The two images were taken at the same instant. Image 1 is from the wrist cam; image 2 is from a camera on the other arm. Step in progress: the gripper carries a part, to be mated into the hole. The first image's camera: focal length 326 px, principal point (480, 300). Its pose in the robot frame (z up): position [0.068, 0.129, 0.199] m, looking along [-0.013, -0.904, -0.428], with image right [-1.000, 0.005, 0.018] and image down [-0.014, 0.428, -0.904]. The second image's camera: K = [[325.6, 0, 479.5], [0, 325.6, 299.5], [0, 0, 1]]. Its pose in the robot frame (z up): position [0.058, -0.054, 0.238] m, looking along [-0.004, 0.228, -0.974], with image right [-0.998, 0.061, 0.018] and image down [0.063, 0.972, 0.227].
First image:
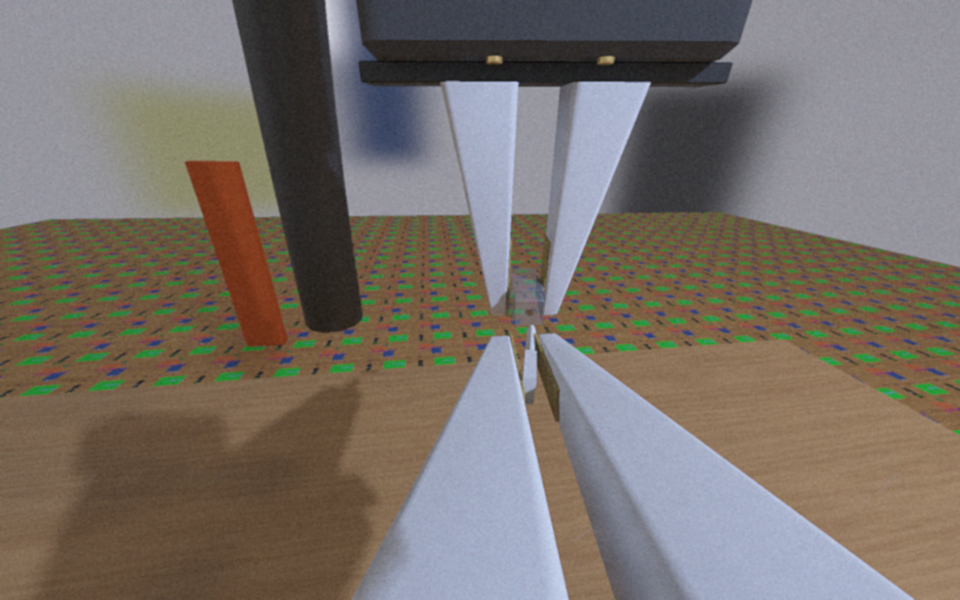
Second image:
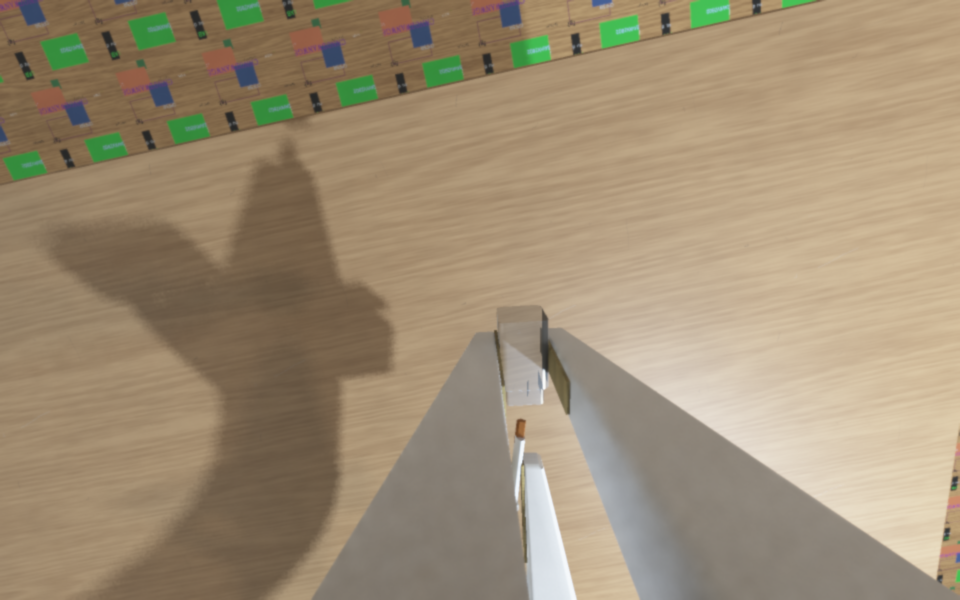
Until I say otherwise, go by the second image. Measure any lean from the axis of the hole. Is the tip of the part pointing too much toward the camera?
No
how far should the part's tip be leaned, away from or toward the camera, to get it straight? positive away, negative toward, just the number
-16°
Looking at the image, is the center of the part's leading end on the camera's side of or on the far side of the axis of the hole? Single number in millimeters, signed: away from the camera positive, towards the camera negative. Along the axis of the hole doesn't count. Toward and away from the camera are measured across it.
1
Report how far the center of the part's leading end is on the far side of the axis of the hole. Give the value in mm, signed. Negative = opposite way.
1
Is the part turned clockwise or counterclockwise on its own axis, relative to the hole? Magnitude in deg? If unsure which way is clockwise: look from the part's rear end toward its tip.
Can't tell exactly from this view: probably between 15 deg clockwise and 20 deg counterclockwise. I'd look again from closer, or from another side.
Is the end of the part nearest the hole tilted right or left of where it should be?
right
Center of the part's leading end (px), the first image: (531, 329)
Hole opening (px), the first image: (528, 313)
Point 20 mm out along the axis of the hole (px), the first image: (536, 341)
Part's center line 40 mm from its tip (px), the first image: (528, 377)
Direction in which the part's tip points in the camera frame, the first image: [0.17, -0.26, 0.95]
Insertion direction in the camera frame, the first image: [0.00, -0.49, 0.87]
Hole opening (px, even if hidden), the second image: (522, 394)
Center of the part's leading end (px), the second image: (521, 420)
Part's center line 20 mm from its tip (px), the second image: (515, 473)
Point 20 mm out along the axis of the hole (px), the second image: (524, 441)
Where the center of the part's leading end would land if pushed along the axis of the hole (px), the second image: (521, 393)
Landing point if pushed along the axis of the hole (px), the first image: (527, 314)
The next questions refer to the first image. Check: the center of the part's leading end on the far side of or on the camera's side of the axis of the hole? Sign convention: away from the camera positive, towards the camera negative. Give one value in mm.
1
